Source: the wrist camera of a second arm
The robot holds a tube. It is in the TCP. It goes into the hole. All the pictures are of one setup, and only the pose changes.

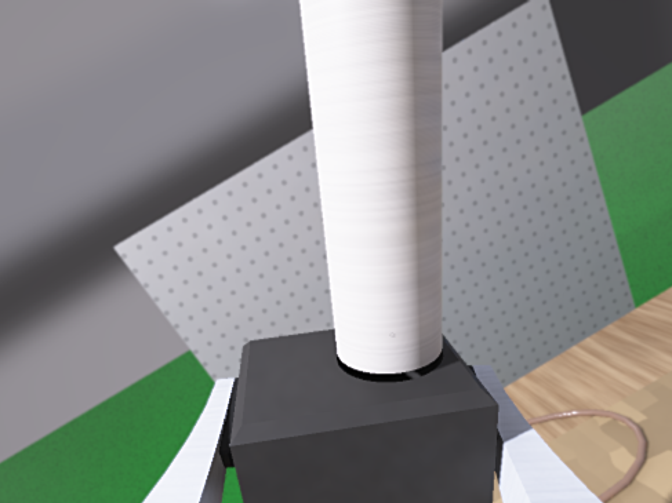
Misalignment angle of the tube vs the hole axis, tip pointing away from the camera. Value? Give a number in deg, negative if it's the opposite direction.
0

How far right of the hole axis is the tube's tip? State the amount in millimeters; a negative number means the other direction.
0.0

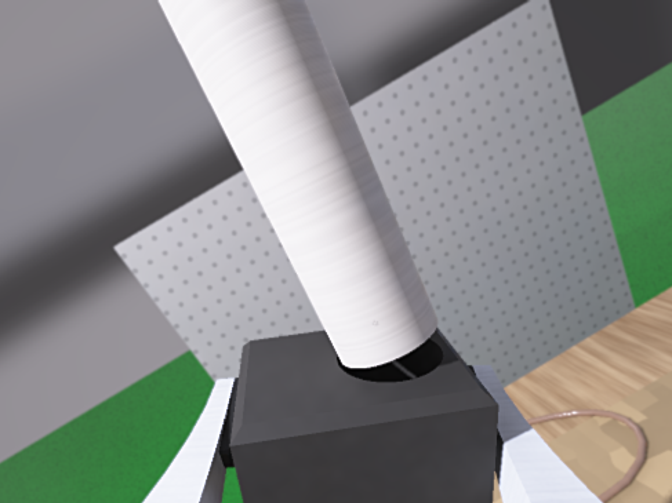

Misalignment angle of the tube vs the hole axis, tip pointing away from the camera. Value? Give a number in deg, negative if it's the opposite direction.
-3

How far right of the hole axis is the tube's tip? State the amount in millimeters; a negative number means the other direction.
0.0

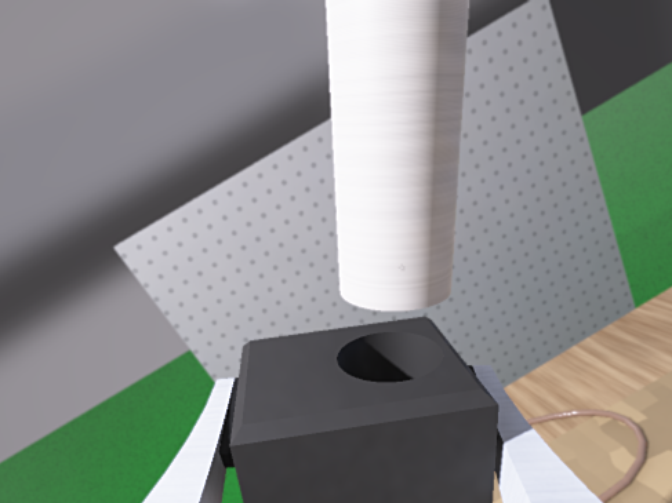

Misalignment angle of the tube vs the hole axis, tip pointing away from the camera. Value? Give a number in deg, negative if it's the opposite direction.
+1

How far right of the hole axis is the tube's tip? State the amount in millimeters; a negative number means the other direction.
+1.7
